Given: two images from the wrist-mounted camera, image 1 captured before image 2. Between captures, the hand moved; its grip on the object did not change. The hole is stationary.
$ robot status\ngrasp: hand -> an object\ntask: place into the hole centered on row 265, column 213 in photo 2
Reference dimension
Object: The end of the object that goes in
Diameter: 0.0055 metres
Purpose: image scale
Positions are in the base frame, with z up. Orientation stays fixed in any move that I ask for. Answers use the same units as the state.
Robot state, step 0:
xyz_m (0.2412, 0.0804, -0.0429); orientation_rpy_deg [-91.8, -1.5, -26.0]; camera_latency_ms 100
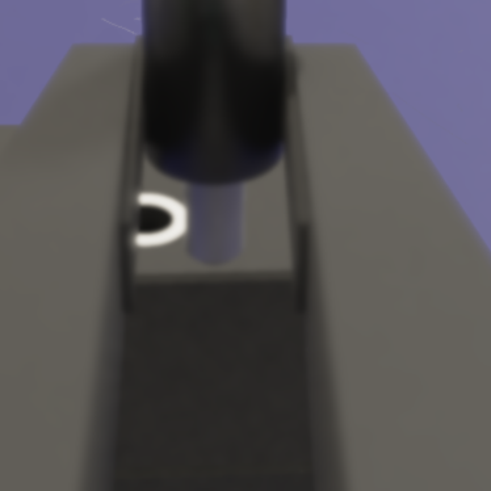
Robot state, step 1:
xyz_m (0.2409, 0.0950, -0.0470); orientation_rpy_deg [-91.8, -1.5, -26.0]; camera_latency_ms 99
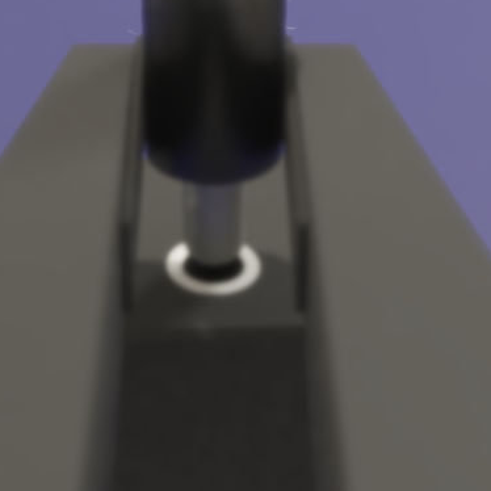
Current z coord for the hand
-0.0470
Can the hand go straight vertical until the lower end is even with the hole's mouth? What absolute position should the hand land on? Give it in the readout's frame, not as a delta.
(0.2409, 0.0950, -0.0483)
